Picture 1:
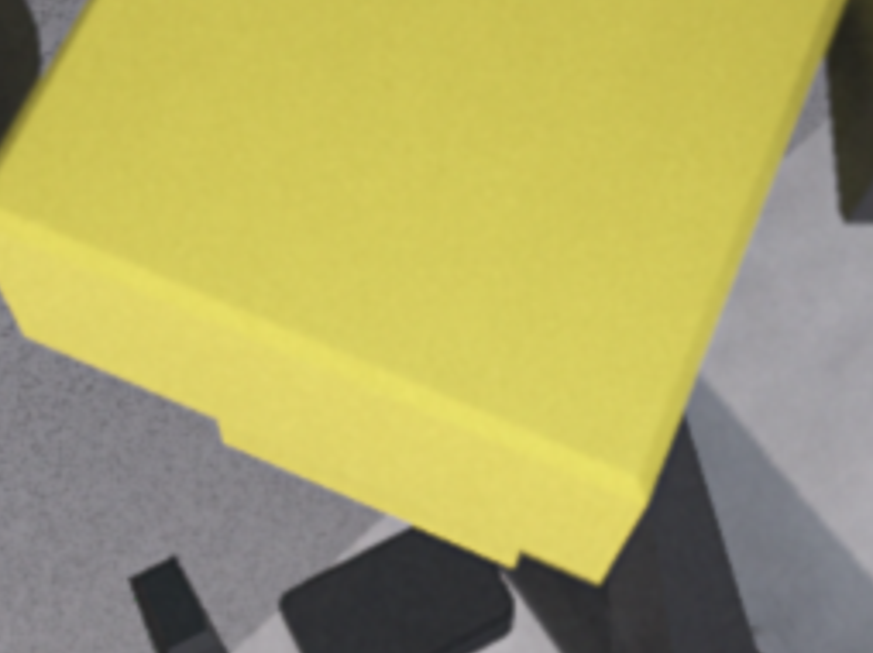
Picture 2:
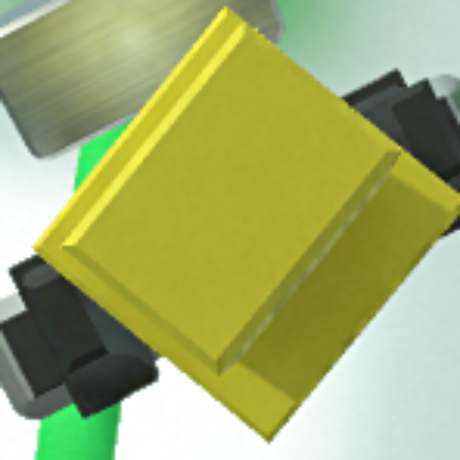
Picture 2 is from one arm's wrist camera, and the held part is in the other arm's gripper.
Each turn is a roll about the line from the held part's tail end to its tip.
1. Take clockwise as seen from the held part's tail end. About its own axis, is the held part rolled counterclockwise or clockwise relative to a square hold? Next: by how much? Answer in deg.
23.7° clockwise
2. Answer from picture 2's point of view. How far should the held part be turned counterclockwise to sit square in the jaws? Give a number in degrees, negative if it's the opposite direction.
-23.7
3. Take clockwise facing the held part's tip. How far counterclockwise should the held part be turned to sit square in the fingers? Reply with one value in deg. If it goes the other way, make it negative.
-23.7
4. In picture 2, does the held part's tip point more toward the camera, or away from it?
toward
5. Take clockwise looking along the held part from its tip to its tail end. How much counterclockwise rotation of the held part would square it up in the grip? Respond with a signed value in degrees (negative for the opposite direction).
-23.7
